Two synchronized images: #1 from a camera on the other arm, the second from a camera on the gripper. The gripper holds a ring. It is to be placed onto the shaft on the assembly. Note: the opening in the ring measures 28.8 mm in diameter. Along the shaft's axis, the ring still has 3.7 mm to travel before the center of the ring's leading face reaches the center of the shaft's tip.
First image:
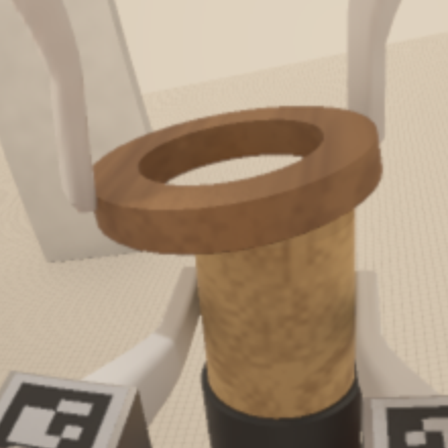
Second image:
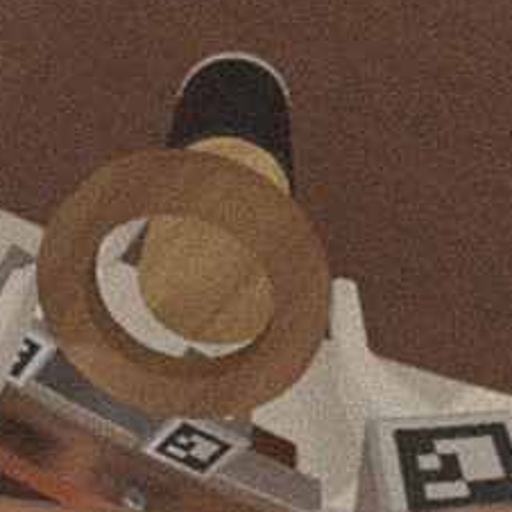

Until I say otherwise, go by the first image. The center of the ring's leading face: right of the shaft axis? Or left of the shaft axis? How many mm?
left, 5.3 mm
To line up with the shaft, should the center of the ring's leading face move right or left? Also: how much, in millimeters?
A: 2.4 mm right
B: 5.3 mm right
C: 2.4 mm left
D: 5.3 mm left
B
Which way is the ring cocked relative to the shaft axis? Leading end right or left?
right
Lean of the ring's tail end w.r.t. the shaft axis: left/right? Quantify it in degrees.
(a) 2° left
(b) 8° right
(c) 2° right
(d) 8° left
d
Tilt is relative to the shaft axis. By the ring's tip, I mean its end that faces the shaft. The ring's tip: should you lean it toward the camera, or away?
away
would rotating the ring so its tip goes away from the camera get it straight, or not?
yes
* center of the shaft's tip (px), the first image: (273, 209)
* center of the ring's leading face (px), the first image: (238, 188)
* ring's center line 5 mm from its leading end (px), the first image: (232, 157)
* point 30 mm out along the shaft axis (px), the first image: (267, 18)
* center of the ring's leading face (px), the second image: (185, 282)
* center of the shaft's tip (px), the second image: (216, 284)
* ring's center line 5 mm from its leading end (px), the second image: (179, 297)
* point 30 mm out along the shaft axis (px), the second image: (204, 409)
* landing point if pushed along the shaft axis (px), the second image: (187, 270)
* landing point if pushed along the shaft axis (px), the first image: (239, 209)
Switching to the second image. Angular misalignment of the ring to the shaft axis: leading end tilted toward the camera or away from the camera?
away
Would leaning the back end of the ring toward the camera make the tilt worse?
Yes
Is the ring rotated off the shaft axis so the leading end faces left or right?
right
